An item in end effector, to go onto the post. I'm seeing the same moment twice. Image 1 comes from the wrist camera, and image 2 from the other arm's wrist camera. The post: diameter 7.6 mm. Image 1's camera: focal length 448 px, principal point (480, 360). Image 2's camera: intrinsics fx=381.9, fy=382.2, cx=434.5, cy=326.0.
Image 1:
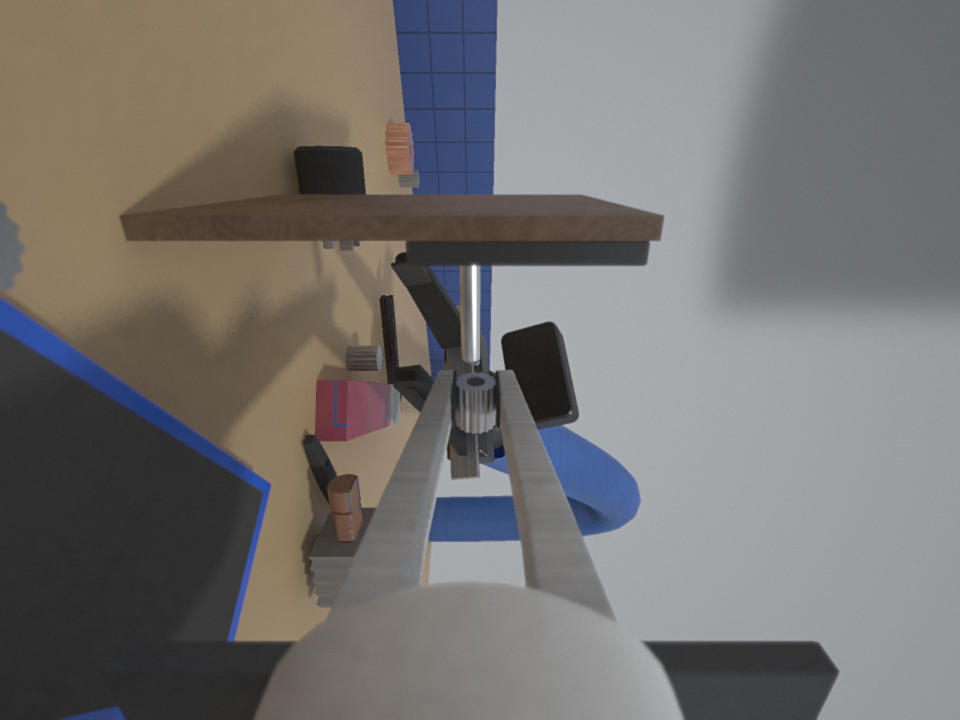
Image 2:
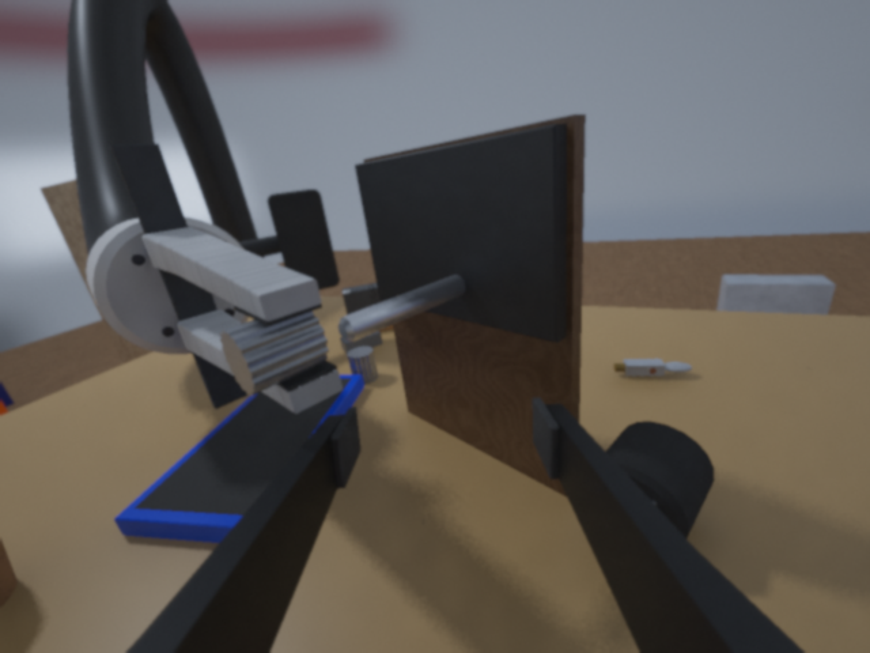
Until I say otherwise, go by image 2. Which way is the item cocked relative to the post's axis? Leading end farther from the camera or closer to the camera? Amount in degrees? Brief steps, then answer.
If it were straight, the item would be seen about 69° from end-on
It's seen about 67° from end-on
Its back end leans 69 - 67 = 2° closer to the camera, so its leading end points farther from the camera
Answer: 2° farther
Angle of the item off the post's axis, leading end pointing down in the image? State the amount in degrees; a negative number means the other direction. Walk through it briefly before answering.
Leading end at (310, 333)
10 mm back along its center line: (275, 347)
If it were straight, that would be at (274, 347)
The difference has a component of 0.7 px down in the image
At about 3.97 px/mm, that's 0.7 / 3.97 = 0.2 mm
Its back end leans asin(0.2 / 10) = 1° that way, so its leading end points up in the image
Answer: -1
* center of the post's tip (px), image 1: (470, 361)
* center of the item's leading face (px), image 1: (475, 381)
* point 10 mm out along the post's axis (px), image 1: (471, 383)
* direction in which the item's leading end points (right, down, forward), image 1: [0.00, -0.90, -0.43]
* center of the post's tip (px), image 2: (342, 331)
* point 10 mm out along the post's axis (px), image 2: (310, 344)
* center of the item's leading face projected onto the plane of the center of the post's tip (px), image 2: (337, 323)
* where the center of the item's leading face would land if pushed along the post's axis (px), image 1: (475, 363)
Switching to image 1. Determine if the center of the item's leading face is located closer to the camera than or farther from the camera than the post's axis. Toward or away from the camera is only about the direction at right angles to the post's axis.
closer
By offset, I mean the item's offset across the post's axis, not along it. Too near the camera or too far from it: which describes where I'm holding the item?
Too near the camera.
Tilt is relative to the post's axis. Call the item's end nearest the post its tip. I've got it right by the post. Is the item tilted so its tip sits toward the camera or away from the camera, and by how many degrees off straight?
Tip toward the camera, 3°
